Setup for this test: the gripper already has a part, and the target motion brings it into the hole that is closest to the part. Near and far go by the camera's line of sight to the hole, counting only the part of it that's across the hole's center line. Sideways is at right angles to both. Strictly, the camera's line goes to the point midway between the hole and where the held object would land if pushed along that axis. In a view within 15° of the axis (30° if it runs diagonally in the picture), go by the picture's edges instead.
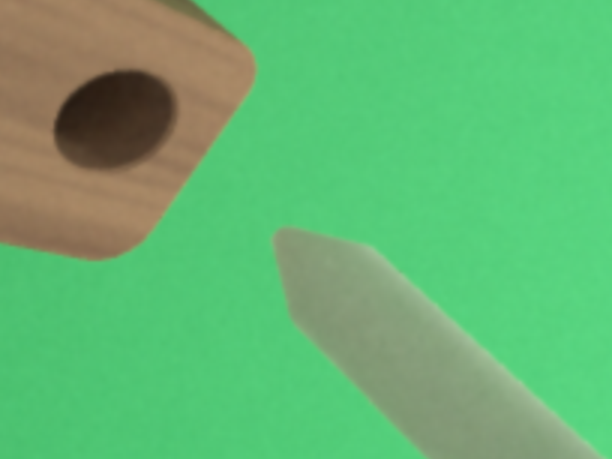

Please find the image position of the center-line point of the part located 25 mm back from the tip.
[469, 415]
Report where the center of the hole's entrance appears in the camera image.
[117, 123]
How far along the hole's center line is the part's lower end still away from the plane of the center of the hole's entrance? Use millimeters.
22 mm
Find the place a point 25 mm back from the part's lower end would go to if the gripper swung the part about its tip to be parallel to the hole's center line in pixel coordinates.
[469, 414]
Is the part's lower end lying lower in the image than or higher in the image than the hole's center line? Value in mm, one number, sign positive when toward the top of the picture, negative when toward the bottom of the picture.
3
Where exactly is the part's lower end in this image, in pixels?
[283, 236]
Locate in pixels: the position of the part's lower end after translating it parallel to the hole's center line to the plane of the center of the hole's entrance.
[151, 110]
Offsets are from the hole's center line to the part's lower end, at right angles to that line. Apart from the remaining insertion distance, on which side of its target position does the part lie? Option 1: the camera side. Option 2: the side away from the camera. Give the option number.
2
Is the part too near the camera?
No
